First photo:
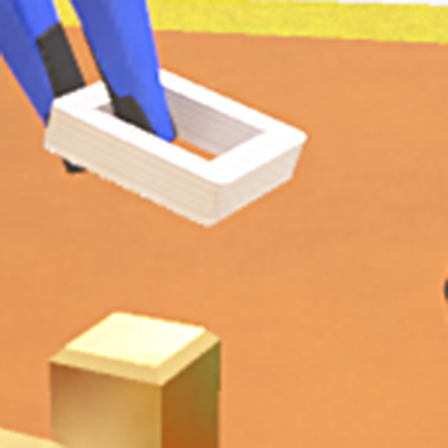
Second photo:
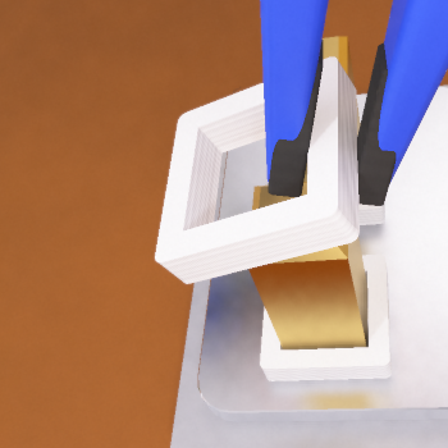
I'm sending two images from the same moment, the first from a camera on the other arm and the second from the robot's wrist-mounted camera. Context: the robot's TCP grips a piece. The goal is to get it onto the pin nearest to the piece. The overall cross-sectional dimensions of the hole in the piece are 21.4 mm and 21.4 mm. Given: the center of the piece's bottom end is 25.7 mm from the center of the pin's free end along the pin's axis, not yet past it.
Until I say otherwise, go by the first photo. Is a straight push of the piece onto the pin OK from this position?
Not yet. Swing the piece's top 16° left and 7° to the far side, pivoting on its lower end. Move the piece 6 mm left and 12 mm to the near side. Then push it straight on.
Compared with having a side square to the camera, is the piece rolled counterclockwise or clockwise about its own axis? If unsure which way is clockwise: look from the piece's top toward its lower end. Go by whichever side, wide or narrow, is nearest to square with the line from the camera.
clockwise
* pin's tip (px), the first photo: (135, 338)
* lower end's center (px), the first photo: (168, 162)
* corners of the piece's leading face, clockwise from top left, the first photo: (38, 146), (134, 104), (292, 177), (207, 229)
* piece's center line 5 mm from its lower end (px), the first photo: (177, 134)
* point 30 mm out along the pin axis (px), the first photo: (132, 158)
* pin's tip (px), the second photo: (296, 214)
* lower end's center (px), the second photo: (271, 184)
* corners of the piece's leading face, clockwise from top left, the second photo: (203, 140), (357, 85), (360, 241), (182, 286)
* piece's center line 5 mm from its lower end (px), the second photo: (255, 166)
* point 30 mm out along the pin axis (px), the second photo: (266, 108)
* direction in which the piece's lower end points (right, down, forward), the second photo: [0.50, 0.50, 0.71]
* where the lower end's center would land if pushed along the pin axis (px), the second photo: (298, 268)
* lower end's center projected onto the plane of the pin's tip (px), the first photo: (169, 310)
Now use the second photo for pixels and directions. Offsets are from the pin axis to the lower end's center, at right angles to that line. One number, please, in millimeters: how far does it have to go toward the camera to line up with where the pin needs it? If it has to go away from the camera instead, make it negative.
-13 mm
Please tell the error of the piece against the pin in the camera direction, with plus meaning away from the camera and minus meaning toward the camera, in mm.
-13 mm
